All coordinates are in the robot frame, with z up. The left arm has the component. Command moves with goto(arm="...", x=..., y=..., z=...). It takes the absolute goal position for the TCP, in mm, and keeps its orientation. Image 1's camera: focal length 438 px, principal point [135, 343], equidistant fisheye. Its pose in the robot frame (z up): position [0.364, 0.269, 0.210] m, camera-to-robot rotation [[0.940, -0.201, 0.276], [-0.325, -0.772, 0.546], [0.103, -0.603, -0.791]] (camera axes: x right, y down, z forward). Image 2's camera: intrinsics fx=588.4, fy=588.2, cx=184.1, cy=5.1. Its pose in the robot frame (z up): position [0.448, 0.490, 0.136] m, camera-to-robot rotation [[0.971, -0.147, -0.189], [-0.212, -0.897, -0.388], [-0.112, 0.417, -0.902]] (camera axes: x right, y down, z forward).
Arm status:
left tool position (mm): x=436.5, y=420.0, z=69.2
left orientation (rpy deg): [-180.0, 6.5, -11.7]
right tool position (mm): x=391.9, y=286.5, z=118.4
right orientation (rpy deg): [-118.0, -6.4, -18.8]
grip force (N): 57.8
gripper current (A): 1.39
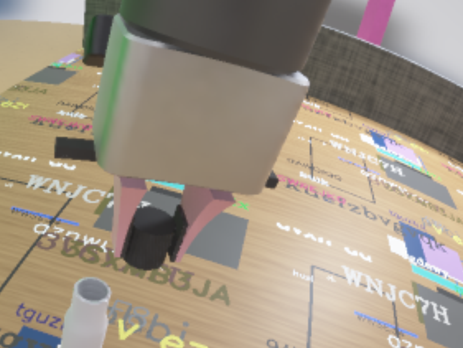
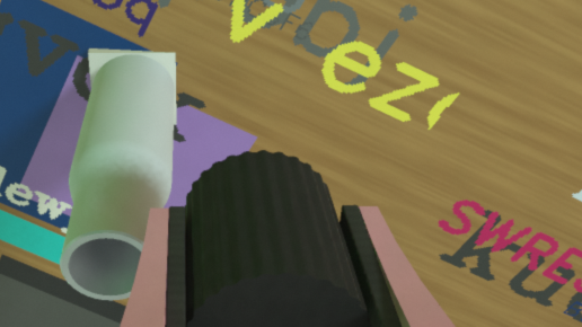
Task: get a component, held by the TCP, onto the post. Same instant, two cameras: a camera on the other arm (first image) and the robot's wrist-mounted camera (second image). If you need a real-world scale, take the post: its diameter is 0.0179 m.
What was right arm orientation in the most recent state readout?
[-118.0, -6.4, -18.8]
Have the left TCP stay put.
goto(arm="left", x=436.5, y=420.0, z=69.2)
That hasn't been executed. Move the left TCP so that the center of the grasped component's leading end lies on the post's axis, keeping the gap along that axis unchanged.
goto(arm="left", x=407.2, y=405.4, z=72.1)
